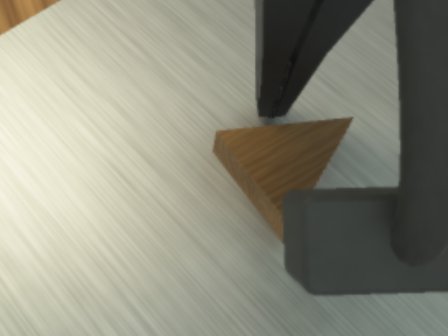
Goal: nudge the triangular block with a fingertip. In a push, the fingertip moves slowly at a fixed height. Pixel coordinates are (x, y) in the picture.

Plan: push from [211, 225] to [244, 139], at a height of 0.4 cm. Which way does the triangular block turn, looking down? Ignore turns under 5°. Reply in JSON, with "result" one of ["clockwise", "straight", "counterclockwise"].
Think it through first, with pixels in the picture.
In the picture, it goes mostly up.
The center of mass is at [283, 165]. Projected to the push's height, it's at [281, 171].
The push's line passes left of the center of mass.
Pushing up, left of the center of mass, turns it clockwise.
Answer: {"result": "clockwise"}
